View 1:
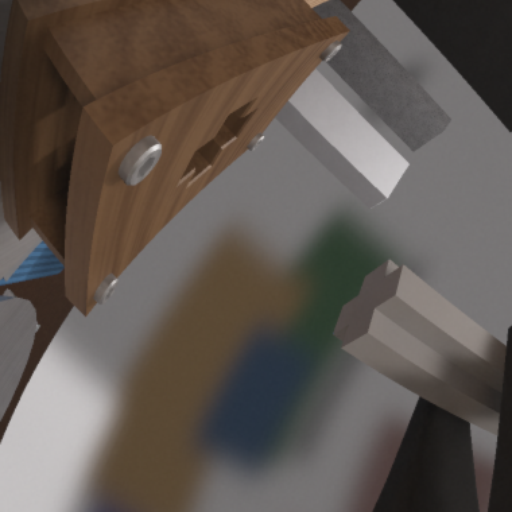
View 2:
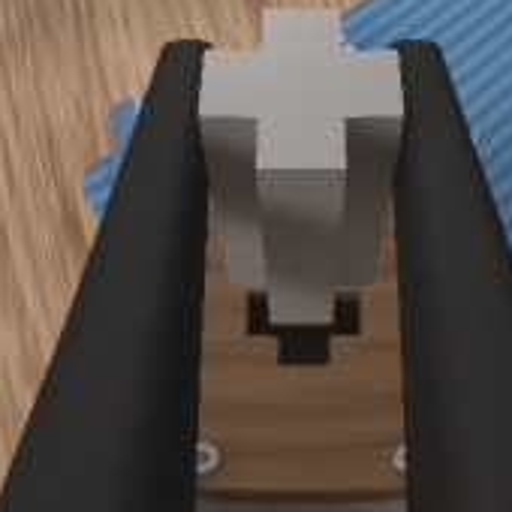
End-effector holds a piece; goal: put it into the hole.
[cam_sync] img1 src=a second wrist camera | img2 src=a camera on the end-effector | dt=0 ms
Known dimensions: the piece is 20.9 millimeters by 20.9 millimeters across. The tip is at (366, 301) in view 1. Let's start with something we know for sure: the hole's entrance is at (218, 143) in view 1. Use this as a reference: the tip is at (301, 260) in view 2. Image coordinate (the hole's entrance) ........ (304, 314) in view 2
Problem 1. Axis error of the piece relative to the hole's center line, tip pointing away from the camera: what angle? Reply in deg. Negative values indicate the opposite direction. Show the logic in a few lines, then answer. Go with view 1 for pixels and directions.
If it were straight, the piece would be seen about 110° from end-on
It's seen about 110° from end-on
Its rear end leans 110 - 110 = 0°
=> 0

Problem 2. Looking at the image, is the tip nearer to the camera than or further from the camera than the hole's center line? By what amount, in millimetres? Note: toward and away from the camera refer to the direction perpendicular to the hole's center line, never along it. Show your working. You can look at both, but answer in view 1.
View 1: tip at (366, 301), hole at (218, 143)
View 2: tip at (301, 260), hole at (304, 314)
Let g be the gap along the axis, d the offset away from view 1's camera, and s the offset downward in view 1
s ≈ 3.9 mm
In view 1 it looks 41.6 mm out along the axis: 0.98 g + 0.19 d = 41.6
In view 2 it looks -0.6 mm across the axis (right is positive): 0.69 d + 0.72 s = -0.6
Solving: g = 43.4 mm, d = -4.9 mm
=> 4.9 mm nearer

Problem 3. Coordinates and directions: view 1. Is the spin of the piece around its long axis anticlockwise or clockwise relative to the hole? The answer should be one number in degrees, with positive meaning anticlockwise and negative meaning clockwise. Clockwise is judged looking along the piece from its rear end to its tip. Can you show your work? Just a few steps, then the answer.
Across its tip, its midline runs from (353, 340) to (376, 268)
Matched to the hole, that would run from (353, 340) to (376, 268)
So it's rolled about 0°
=> 0
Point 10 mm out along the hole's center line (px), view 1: (252, 177)
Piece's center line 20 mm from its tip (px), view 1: (433, 349)
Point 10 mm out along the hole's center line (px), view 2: (304, 297)
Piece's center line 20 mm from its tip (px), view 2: (301, 203)
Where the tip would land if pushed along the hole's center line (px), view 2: (301, 343)
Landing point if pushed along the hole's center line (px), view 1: (202, 155)

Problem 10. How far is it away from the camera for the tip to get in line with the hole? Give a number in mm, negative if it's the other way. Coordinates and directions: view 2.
+6.4
